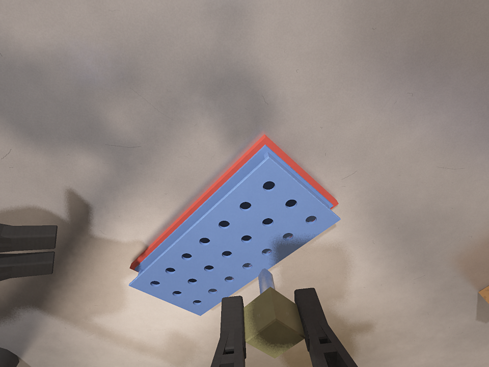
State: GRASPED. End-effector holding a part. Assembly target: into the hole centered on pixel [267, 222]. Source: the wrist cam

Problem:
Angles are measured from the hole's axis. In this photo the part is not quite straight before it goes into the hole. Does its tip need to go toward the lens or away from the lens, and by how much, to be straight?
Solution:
Toward the lens, 8.7°
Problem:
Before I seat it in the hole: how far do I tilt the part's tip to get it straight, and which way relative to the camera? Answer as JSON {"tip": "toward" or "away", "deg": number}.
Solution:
{"tip": "toward", "deg": 8.7}
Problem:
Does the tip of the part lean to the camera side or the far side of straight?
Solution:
It leans to the far side, by 8.7°.
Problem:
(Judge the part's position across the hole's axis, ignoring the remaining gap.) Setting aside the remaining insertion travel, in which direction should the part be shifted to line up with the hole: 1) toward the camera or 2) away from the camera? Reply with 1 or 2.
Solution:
2
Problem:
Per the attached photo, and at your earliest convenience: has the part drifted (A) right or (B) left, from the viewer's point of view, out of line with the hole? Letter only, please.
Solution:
B
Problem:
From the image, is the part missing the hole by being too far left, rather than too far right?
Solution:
Yes
